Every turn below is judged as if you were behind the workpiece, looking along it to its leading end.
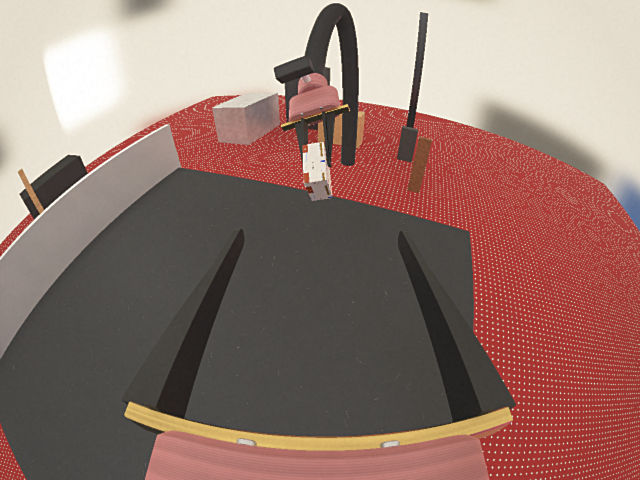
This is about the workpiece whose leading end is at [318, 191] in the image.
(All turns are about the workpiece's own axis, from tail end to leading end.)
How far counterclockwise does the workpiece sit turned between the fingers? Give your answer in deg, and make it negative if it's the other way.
9
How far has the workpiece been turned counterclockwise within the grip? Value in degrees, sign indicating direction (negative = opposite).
9
